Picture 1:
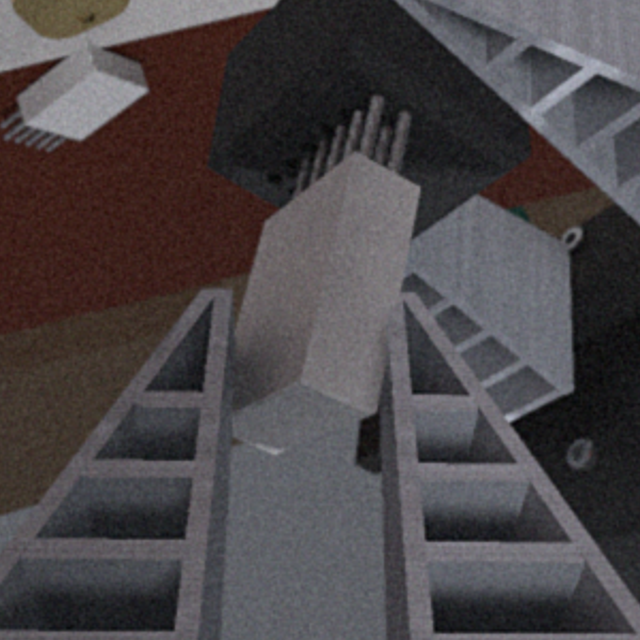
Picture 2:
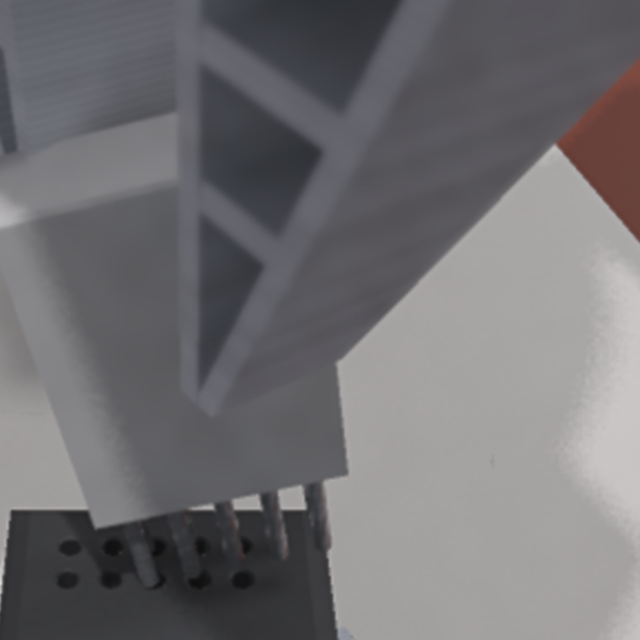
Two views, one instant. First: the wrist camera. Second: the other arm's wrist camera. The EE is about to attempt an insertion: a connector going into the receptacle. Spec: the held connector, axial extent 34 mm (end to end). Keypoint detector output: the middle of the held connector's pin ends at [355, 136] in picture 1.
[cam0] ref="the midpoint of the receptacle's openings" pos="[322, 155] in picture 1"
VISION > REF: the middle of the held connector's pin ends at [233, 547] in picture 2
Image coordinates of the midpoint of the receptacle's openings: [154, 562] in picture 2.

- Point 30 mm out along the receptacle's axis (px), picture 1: [300, 376]
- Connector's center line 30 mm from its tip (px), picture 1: [296, 383]
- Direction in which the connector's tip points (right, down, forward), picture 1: [0.20, -0.85, 0.49]
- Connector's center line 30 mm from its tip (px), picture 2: [156, 215]
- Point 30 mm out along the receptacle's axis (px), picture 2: [152, 237]
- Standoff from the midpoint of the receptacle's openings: 2 mm
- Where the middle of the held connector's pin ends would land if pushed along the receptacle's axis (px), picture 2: [232, 561]
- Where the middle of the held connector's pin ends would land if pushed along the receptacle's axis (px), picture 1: [356, 125]
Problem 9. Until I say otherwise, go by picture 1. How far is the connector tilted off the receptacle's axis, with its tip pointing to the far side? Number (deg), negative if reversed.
-9
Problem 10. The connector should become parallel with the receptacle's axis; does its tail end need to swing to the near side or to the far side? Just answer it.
Near side
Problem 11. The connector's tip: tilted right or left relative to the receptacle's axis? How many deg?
Right, 7 degrees
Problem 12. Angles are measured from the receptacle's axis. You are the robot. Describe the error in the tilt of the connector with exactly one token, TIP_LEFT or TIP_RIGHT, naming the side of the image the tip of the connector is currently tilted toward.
TIP_RIGHT
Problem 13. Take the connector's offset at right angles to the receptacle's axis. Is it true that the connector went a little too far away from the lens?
No
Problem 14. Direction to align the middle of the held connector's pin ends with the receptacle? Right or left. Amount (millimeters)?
Left, 4 mm
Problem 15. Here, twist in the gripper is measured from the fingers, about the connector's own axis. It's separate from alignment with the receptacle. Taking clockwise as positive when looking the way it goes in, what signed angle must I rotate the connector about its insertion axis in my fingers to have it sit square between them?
-30°
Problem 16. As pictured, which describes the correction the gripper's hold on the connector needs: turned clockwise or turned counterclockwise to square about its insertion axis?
It needs to be turned counterclockwise.
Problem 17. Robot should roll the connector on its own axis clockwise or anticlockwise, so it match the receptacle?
clockwise
